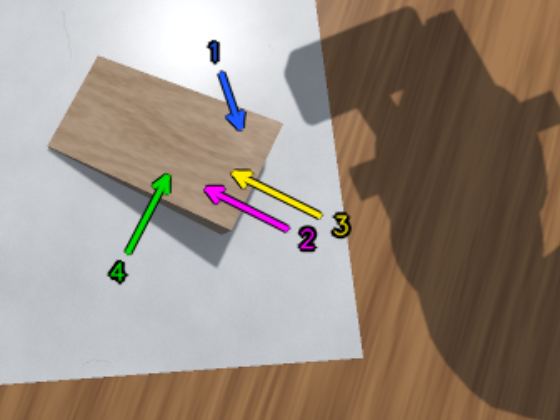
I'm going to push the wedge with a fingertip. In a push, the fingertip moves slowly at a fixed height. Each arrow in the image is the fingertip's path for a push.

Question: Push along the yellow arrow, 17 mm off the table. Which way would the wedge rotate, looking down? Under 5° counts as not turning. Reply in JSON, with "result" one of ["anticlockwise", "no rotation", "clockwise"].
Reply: {"result": "no rotation"}
